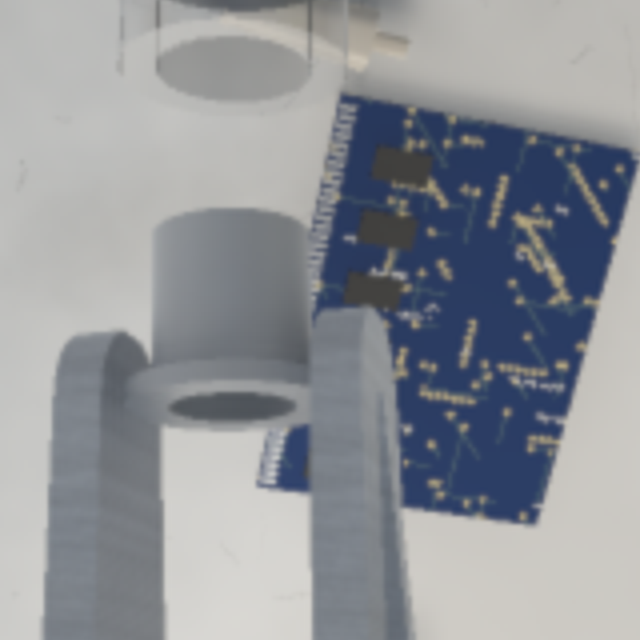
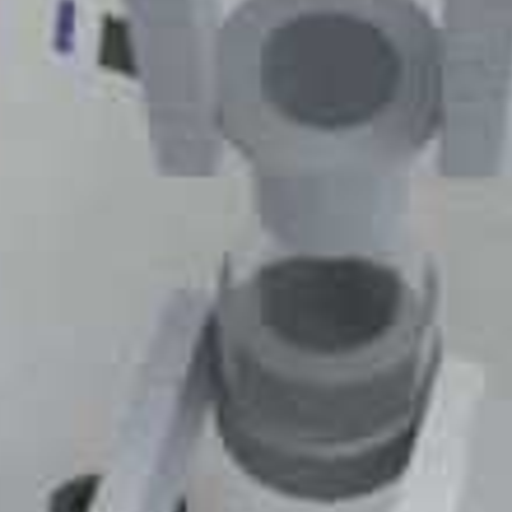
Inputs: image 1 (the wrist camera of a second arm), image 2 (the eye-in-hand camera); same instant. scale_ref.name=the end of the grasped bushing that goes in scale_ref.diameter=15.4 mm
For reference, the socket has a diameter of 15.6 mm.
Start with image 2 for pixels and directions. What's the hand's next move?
It's lined up and straight, so slide it straight in.
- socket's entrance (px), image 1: (233, 70)
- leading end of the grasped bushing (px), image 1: (230, 235)
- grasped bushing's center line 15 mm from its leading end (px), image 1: (232, 385)
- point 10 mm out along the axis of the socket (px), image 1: (232, 166)
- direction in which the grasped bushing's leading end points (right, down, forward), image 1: [-0.02, -0.98, 0.21]
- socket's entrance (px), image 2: (328, 288)
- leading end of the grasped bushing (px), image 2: (331, 188)
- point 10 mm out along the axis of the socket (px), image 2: (330, 232)
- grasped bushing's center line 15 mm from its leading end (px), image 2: (329, 86)
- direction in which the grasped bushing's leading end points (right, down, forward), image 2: [-0.01, 0.32, 0.95]
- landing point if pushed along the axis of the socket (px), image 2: (328, 288)
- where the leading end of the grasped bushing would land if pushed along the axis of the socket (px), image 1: (233, 70)
